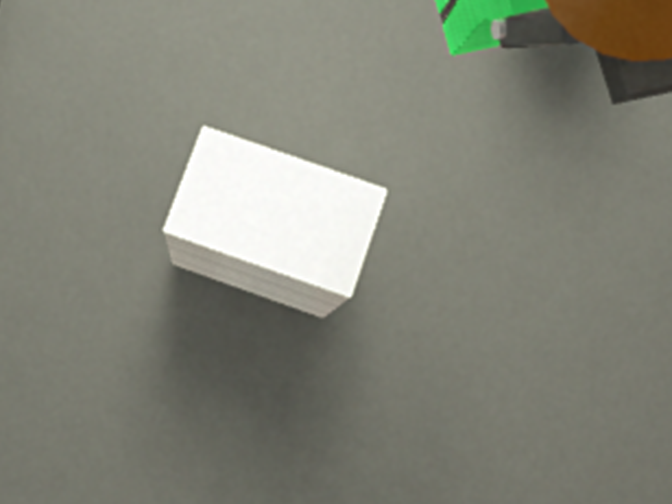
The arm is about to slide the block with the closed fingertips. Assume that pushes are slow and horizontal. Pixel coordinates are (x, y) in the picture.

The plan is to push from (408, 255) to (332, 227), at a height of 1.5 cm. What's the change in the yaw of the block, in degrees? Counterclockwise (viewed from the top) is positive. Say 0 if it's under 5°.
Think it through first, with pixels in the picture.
In the picture, it goes mostly left.
The center of mass is at (268, 230). Projected to the push's height, it's at (265, 240).
The push's line passes above the center of mass.
Pushing left, above the center of mass, turns it counterclockwise.
Answer: 20
